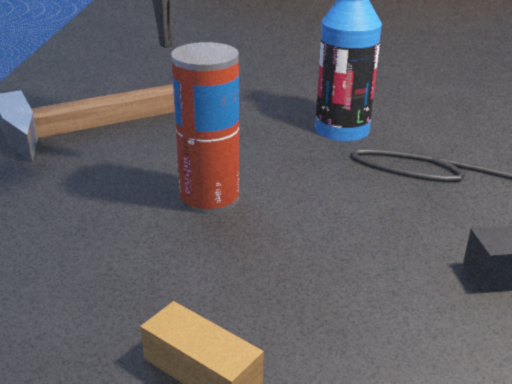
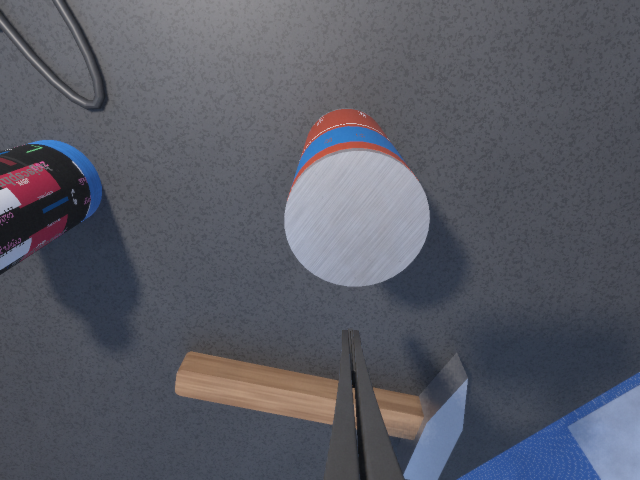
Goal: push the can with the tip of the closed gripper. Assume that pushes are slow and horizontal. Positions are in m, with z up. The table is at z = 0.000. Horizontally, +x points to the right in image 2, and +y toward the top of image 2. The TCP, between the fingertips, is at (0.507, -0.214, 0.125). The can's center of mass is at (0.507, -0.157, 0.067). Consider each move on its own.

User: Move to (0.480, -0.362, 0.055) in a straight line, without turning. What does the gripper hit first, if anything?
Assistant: Nothing

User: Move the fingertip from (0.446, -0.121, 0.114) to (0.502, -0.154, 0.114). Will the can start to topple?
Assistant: Yes

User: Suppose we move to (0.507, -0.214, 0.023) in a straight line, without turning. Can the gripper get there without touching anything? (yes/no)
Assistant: yes

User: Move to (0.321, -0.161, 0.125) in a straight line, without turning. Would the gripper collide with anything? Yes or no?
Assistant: Yes
